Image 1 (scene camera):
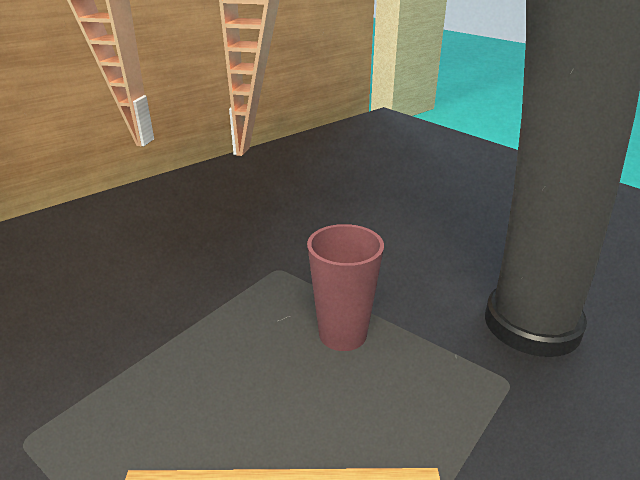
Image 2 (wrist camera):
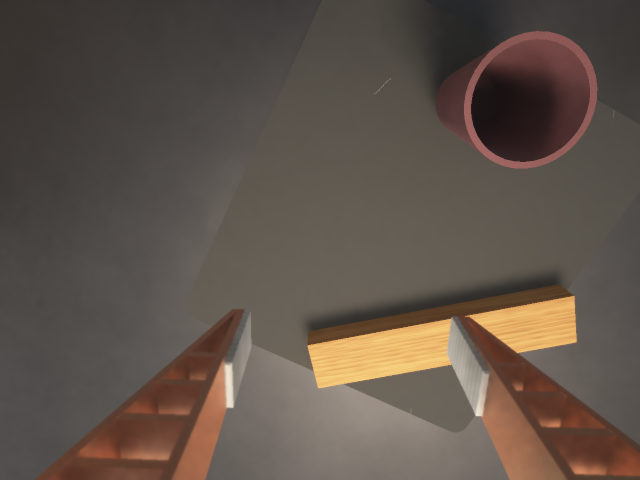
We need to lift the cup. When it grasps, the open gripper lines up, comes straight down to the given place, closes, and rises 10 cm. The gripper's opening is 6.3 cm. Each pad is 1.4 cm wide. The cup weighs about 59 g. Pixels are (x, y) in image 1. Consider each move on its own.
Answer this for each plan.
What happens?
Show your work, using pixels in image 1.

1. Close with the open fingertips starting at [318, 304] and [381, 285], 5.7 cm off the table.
Way in: a finger hits the cup at [380, 238].
Answer: A finger hits the cup on the way in.

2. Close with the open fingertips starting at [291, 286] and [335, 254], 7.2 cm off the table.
Way in: a finger hits the cup at [338, 224].
Answer: A finger hits the cup on the way in.
